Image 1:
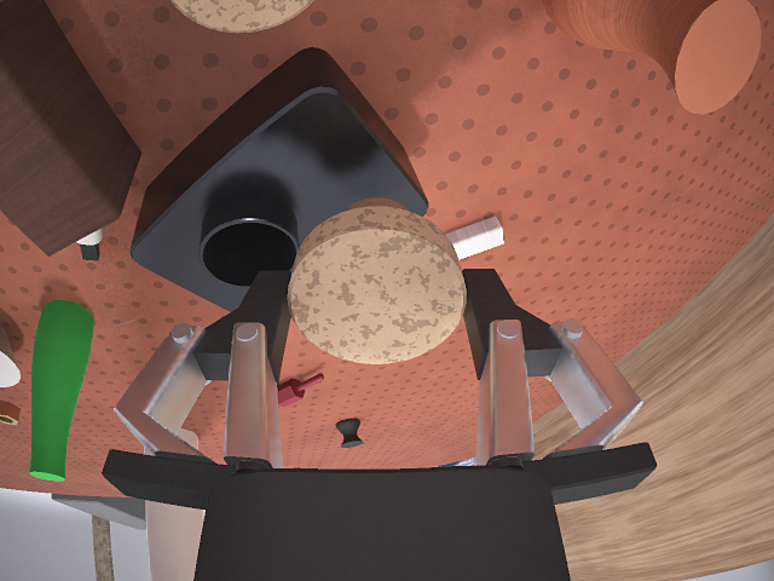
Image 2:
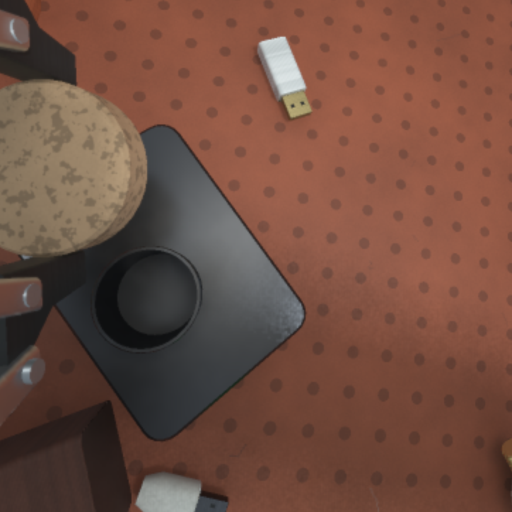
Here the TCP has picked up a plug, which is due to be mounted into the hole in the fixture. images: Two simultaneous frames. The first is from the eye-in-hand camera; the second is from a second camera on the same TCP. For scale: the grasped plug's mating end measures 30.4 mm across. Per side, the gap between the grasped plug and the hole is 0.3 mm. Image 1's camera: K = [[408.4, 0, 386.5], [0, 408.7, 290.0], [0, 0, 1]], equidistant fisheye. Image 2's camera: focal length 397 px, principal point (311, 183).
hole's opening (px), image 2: (147, 298)
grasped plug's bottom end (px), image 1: (376, 235)
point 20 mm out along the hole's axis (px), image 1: (251, 307)
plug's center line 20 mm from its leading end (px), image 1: (376, 277)

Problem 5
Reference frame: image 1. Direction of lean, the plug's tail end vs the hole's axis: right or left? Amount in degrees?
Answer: 11.8° left

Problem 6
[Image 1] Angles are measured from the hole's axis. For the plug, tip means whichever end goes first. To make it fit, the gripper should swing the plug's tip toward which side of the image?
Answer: Left

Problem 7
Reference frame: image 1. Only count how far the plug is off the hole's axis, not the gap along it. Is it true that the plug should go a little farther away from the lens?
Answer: Yes

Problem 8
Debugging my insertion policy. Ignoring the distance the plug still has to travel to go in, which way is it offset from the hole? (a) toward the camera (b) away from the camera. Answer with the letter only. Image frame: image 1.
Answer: a
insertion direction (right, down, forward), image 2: [-0.23, 0.21, 0.95]
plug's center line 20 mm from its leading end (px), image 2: (69, 169)
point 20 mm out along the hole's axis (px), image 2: (136, 302)
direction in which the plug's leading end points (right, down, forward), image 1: [-0.03, -0.65, 0.76]
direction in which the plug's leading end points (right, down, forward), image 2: [0.00, 0.00, 1.00]

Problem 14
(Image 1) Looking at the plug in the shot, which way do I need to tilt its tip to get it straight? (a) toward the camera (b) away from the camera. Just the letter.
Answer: a
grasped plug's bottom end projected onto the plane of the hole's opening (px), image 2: (114, 178)
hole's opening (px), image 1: (249, 257)
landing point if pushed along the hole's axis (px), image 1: (370, 214)
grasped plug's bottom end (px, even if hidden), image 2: (107, 172)

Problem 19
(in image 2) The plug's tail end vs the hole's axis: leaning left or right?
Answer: left

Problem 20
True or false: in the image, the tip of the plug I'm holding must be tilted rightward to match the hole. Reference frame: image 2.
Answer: False
